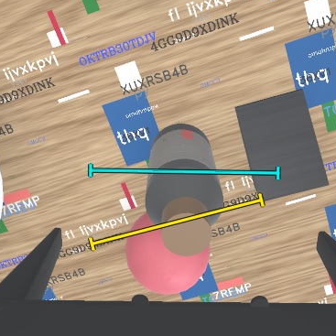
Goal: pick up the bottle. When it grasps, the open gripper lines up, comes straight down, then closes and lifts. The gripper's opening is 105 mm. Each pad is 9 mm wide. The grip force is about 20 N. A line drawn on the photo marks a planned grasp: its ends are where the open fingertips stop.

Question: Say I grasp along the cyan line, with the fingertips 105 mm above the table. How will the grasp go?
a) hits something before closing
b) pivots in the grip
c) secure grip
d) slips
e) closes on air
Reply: e
